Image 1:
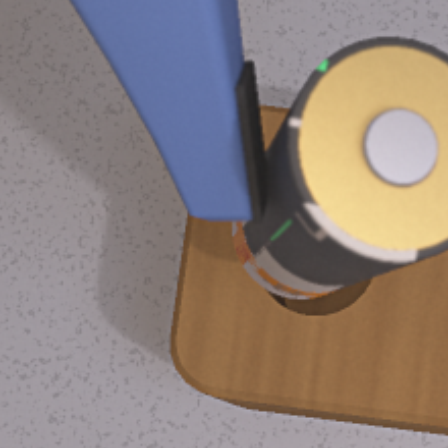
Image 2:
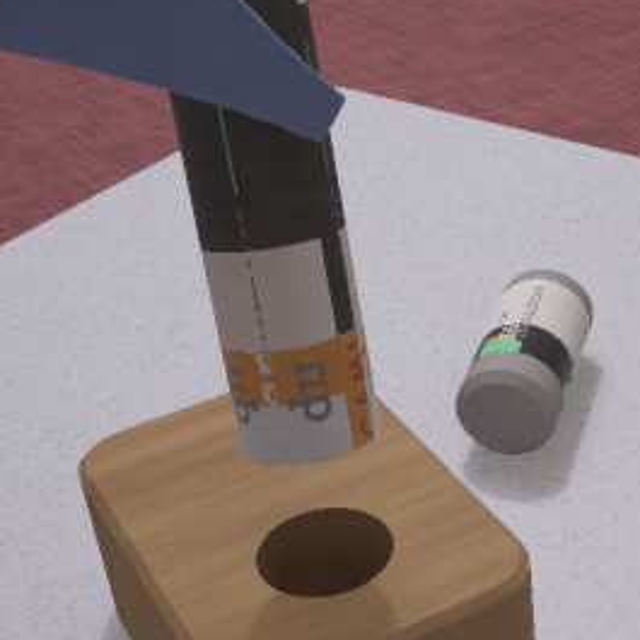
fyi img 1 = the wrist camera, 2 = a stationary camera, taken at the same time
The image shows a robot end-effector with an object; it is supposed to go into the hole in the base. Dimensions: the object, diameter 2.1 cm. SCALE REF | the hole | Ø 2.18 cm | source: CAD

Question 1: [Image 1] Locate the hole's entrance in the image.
[316, 255]

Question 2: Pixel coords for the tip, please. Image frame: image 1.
[299, 232]

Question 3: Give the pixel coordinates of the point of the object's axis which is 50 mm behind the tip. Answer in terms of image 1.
[359, 182]

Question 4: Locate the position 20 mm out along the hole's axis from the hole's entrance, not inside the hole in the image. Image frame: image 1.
[300, 228]

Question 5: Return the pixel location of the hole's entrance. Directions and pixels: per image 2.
[325, 550]

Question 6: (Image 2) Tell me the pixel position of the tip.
[312, 441]

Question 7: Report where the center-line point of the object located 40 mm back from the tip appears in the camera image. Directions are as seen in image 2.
[263, 179]

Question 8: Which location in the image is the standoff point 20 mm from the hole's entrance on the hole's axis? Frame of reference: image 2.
[307, 449]

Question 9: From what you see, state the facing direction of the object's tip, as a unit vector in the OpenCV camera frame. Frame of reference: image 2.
[0.13, 0.95, 0.29]

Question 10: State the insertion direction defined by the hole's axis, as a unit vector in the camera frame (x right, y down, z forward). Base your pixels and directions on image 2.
[0.05, 0.83, 0.56]

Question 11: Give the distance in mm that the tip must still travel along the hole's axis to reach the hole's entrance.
21.1 mm

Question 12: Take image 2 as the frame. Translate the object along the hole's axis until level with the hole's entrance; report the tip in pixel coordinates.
[330, 548]

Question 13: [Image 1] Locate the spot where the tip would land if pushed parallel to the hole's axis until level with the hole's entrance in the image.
[315, 260]

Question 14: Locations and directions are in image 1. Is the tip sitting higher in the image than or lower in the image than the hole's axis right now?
Lower

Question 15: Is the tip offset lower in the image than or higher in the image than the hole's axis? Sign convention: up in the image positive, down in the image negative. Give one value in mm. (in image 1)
-0.9

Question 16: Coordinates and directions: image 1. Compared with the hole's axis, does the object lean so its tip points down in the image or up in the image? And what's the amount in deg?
Up, 7 degrees

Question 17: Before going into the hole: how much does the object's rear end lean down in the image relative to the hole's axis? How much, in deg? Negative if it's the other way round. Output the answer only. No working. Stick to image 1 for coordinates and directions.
+7

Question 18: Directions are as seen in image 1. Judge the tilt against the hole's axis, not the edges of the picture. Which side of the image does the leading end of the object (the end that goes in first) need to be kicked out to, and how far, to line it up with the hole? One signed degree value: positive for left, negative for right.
-16°

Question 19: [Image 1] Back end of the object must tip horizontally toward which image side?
Left

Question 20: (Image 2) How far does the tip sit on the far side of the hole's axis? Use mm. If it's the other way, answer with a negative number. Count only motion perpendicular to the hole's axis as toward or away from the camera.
+0.4
